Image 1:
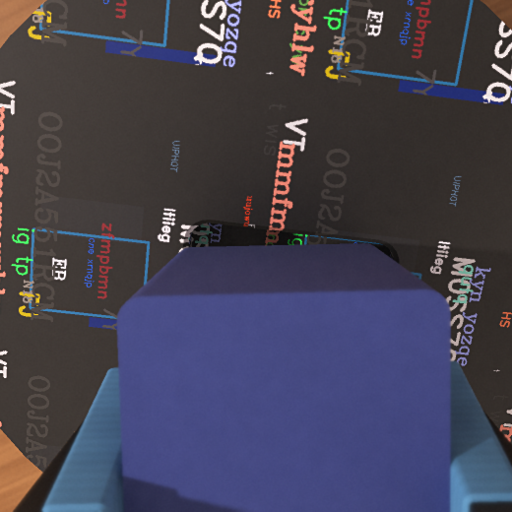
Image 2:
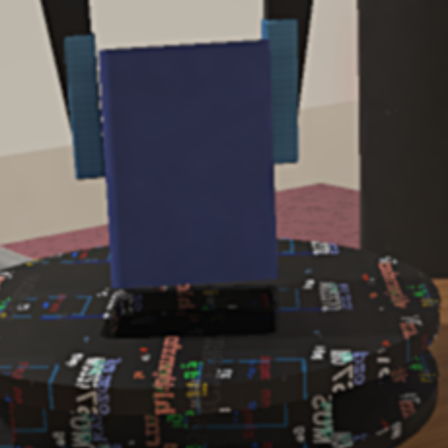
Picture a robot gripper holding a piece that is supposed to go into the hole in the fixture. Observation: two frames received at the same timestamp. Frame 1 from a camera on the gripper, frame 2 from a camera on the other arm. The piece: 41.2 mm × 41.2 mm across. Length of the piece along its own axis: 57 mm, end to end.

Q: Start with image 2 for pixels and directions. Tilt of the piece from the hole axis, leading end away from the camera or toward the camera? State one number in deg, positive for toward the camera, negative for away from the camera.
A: +11
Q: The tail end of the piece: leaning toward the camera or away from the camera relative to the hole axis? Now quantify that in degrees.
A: 11° away
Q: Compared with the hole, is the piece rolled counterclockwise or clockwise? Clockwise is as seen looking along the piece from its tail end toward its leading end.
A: Counterclockwise
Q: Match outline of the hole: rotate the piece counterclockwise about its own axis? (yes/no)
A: No
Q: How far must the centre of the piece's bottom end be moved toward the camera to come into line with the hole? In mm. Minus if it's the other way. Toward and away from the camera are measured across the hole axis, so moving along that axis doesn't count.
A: +0.4
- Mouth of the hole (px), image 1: [281, 330]
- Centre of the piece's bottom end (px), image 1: [280, 346]
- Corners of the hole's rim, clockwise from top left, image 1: [190, 222], [397, 246], [365, 429], [172, 409]
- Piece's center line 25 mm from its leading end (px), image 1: [282, 381]
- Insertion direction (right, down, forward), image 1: [-0.03, -0.27, 0.96]
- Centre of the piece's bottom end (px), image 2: [190, 277]
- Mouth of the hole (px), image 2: [193, 309]
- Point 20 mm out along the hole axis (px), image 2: [189, 236]
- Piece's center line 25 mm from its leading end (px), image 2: [185, 181]
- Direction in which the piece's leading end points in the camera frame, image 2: [0.06, 0.99, 0.16]
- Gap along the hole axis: 8.8 mm
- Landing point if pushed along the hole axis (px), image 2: [191, 309]
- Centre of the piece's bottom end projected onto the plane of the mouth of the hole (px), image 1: [280, 328]
